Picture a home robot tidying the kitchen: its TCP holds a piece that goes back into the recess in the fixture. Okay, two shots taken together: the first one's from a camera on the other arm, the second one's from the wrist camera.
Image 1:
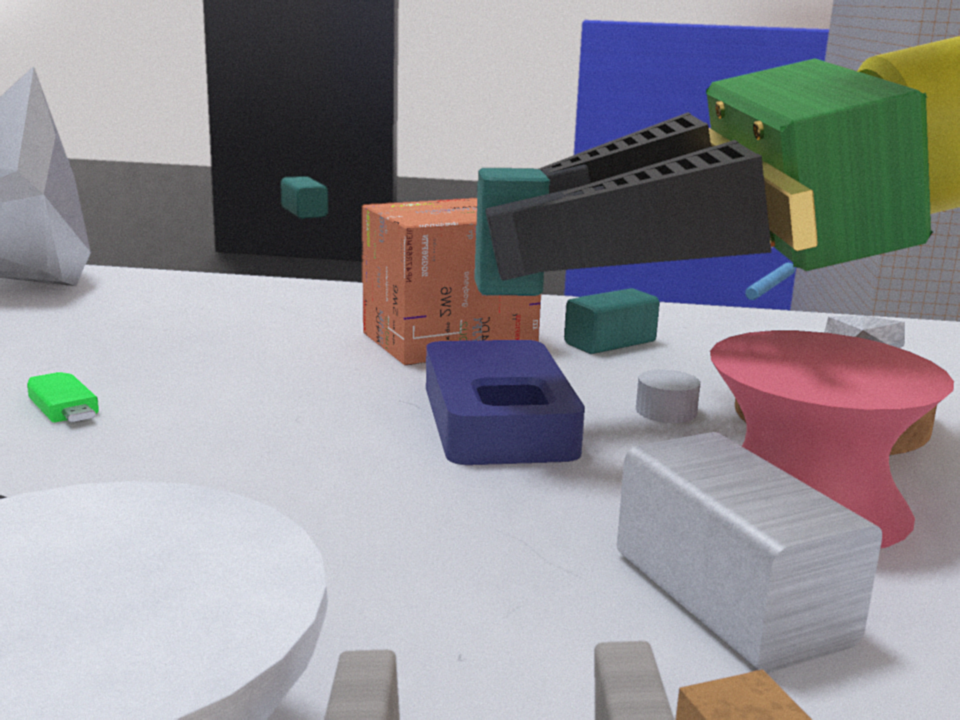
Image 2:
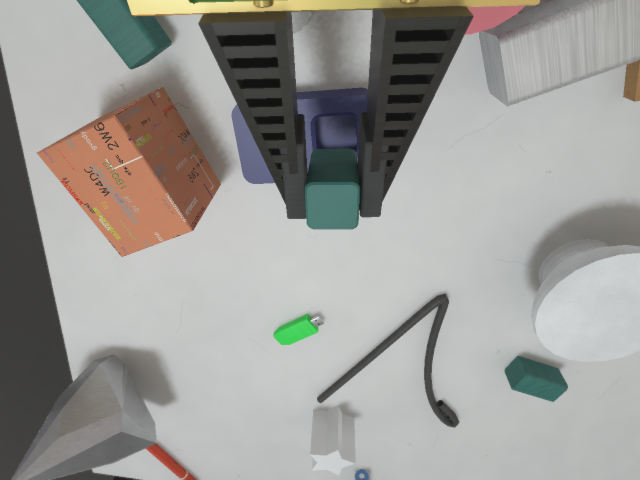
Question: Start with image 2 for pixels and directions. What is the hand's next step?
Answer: Turn the piece 3° anticlockwise, as seen from its rear end. Shift the piece 2.8 mm toward the viewer. Then slide it straight in.
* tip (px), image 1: [508, 287]
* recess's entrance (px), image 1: [512, 390]
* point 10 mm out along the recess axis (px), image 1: [514, 360]
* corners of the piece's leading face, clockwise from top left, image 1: [476, 279], [532, 280], [541, 295], [481, 295]
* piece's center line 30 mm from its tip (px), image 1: [512, 186]
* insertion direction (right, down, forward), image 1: [-0.03, 0.94, 0.33]
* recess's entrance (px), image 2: [336, 137]
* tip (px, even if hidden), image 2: [334, 169]
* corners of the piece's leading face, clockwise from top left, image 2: [312, 150], [355, 149], [354, 188], [314, 188]
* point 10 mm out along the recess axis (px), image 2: [335, 144]
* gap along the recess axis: 32.6 mm
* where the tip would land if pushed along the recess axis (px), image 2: [335, 143]
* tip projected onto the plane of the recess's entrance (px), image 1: [503, 390]
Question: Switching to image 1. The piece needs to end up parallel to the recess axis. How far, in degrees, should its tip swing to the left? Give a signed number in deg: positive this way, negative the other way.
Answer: 0
